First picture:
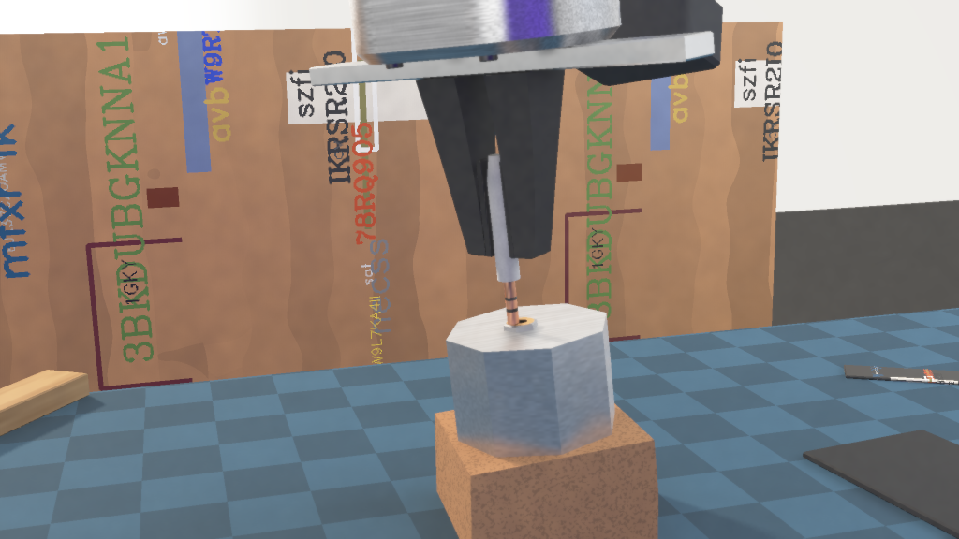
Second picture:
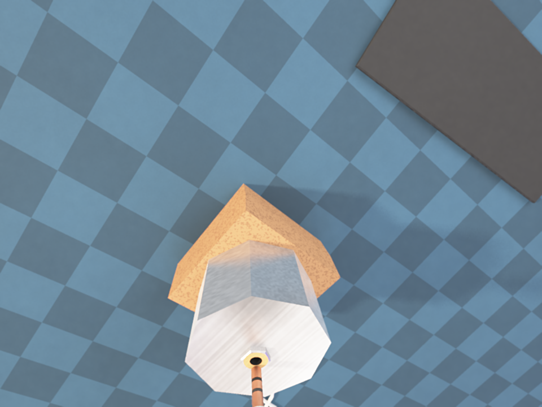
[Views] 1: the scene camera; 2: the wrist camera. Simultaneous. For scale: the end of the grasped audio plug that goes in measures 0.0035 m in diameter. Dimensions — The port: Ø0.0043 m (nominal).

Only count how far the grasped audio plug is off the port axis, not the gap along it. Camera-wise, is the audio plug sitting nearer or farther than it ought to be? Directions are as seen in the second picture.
farther

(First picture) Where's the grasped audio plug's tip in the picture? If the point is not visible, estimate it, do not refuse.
(513, 324)

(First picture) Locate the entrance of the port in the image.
(520, 321)

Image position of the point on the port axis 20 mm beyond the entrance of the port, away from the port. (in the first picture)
(513, 256)

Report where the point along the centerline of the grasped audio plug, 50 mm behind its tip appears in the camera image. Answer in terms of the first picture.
(496, 158)

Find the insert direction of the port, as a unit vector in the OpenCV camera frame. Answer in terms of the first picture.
[0.11, 0.97, 0.22]

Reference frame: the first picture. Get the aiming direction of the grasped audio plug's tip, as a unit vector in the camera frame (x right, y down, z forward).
[0.11, 0.97, 0.23]

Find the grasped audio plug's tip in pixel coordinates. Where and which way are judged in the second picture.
(256, 368)

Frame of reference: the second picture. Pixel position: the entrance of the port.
(255, 361)

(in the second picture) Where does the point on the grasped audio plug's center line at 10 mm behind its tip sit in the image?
(257, 398)

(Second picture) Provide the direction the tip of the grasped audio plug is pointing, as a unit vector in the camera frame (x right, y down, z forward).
[-0.10, -0.42, 0.90]

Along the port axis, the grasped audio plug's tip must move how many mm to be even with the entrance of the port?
0.2 mm

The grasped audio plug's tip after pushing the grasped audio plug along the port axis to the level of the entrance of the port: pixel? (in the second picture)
(256, 367)

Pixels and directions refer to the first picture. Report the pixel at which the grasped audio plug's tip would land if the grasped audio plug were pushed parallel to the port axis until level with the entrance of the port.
(513, 324)

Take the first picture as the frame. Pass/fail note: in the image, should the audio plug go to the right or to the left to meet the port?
To the right

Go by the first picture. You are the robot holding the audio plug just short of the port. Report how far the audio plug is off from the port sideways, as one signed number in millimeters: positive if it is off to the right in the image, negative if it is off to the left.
-2.1 mm

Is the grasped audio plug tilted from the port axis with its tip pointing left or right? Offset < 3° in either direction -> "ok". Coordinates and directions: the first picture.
ok
